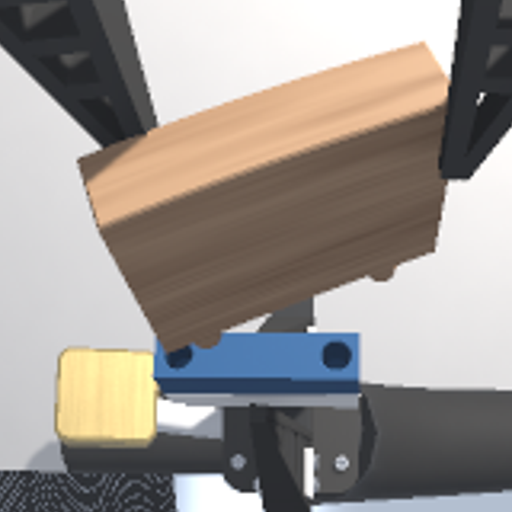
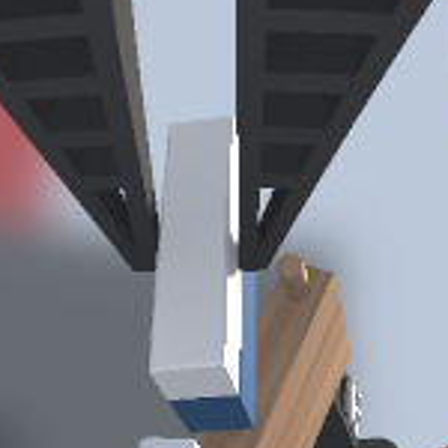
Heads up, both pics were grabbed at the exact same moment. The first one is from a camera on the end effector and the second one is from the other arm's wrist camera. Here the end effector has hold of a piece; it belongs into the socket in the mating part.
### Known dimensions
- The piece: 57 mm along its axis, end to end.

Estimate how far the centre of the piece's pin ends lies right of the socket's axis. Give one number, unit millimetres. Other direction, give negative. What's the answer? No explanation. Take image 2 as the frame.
4.4
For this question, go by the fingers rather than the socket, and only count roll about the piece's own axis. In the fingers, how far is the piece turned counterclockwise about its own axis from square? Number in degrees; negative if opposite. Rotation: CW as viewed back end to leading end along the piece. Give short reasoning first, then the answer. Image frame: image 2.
Across its leading end, its midline runs from [245, 327] to [270, 334]
Square in the fingers, that would run from [243, 332] to [271, 329]
So it's rolled about 23° counterclockwise
Answer: 23
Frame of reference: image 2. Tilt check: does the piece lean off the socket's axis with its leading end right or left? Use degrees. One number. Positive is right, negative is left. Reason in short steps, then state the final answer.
Leading end at [257, 330]
50 mm back along its center line: [294, 419]
If it were straight, that would be at [287, 418]
The difference has a component of 6.2 px right
At about 3.7 px/mm, that's 6.2 / 3.7 = 1.7 mm
Its back end leans asin(1.7 / 50) = 2° that way, so its leading end points left
Answer: -2
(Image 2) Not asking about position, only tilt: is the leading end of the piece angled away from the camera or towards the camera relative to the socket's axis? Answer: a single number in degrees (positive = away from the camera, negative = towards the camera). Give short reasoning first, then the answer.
Leading end at [257, 330]
50 mm back along its center line: [294, 419]
If it were straight, that would be at [287, 418]
The difference has a component of 2.6 px towards the camera
At about 3.39 px/mm, that's 2.6 / 3.39 = 0.8 mm
Its back end leans asin(0.8 / 50) = 1° that way, so its leading end points away from the camera
Answer: 1
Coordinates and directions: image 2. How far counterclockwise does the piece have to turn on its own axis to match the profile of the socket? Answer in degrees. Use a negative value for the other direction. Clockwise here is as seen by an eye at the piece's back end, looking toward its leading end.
-23
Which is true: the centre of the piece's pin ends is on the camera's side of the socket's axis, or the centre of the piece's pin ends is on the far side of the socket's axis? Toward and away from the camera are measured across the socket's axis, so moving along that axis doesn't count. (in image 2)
Far side
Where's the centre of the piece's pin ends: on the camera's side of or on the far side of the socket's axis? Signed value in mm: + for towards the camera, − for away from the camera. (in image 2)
-9.5
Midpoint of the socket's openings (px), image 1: [255, 354]
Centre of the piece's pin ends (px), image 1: [294, 301]
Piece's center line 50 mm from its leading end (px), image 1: [272, 152]
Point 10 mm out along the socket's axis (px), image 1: [250, 339]
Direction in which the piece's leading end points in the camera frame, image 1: [-0.03, 0.29, 0.96]
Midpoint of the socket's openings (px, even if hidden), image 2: [224, 307]
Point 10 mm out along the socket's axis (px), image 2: [235, 333]
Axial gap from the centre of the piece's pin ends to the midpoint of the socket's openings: 28.3 mm
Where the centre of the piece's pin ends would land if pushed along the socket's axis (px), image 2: [232, 257]
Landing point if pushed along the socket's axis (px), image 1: [302, 350]
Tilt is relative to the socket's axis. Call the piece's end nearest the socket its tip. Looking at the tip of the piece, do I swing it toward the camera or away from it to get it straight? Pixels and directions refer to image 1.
Away
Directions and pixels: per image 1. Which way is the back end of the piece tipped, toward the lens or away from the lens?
Away from the lens
